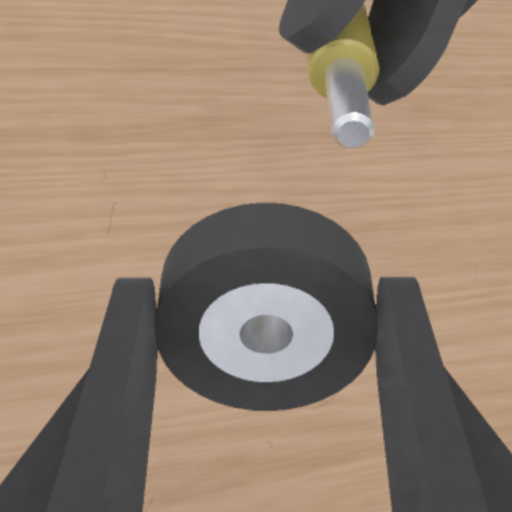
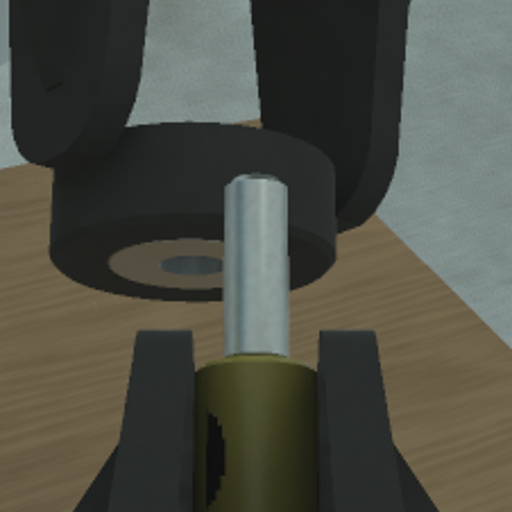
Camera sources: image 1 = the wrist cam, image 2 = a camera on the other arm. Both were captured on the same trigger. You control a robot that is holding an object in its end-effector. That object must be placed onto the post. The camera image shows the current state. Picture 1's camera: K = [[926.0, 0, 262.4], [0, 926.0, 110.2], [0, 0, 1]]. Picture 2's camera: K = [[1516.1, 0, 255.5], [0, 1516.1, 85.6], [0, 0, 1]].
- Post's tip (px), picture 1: [353, 134]
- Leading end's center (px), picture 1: [266, 283]
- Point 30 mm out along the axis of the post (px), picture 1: [375, 278]
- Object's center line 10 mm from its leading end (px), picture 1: [266, 330]
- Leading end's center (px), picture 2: [193, 265]
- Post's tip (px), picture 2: [256, 181]
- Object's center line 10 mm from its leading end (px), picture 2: [194, 181]
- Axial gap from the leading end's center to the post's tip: 0.2 mm
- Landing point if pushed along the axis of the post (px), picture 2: [193, 267]
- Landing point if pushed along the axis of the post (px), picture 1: [266, 282]
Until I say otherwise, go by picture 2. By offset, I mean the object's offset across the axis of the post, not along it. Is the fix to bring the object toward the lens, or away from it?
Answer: Toward the lens, 29.0 mm.
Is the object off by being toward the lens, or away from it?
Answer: Away from the lens, 29.0 mm.
